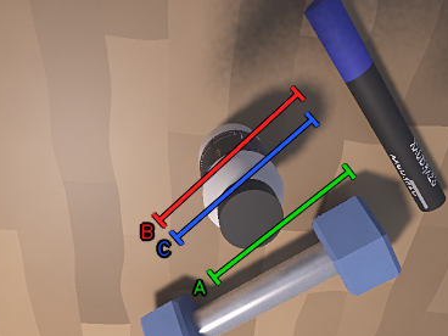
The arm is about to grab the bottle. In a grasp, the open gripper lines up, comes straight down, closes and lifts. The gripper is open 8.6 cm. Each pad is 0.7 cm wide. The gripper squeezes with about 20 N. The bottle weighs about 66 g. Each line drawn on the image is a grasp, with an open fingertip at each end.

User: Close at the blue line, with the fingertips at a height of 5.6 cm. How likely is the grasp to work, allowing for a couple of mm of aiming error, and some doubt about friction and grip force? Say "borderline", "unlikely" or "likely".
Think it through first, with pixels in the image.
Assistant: Open fingertips: [176, 237] and [312, 119]
Way in: clear.
The fingers overlap it by 3.2 cm from their tips.
Width at the pads: 3.8 cm
Once gripped, the pads press on it head-on.
Weight: about 66 g
Center of mass: [238, 180], 0.5 cm horizontally from the middle of where it's gripped
The pads can hold that.
Answer: likely
